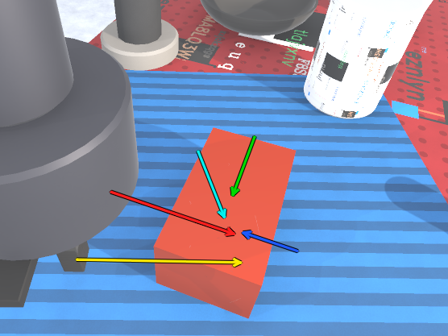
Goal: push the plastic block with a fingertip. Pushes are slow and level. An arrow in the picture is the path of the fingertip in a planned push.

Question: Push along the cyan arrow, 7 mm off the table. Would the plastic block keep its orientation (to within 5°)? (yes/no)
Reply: no
